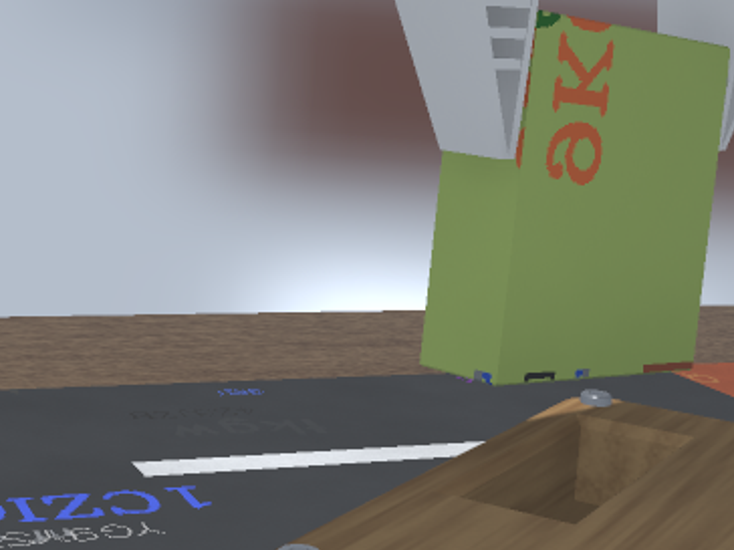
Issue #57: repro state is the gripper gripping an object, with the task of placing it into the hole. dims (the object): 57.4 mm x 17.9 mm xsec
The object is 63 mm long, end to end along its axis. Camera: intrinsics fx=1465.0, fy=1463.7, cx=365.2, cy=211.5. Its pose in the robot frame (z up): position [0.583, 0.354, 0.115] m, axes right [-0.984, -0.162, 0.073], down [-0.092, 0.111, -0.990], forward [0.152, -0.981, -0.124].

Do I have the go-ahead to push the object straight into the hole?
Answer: Not yet. Swing the object's top 3.5° toward the viewer, pivoting on its lower end. Roll it 18.1° anticlockwise, as seen from its top. Move the object 4 mm to the right and 18 mm toward the viewer. Then push it straight in.
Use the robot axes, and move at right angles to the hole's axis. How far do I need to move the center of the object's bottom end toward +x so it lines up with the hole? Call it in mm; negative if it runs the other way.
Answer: -4
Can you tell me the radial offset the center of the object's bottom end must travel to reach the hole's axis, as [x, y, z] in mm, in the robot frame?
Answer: [-3.9, 17.9, 0.0]
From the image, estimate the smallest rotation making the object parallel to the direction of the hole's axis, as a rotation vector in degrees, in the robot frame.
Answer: [-4, 1, 0]
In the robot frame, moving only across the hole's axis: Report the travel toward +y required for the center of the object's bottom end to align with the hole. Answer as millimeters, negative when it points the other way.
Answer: 18
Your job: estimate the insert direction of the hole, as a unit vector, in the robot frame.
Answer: [0.00, 0.00, -1.00]
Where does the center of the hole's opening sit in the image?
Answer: (575,461)
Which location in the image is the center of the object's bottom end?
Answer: (562,368)
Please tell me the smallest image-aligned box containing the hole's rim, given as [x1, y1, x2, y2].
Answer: [450, 417, 681, 518]
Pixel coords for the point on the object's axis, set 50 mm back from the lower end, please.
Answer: (593,97)
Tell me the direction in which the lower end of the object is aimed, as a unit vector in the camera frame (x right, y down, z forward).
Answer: [-0.10, 0.99, 0.07]
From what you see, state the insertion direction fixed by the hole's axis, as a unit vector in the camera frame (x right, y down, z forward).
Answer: [-0.07, 0.99, 0.12]
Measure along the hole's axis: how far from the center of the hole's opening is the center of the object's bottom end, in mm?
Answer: 12 mm
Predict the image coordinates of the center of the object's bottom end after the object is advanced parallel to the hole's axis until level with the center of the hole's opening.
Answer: (556,432)
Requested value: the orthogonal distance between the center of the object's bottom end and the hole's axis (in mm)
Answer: 18 mm
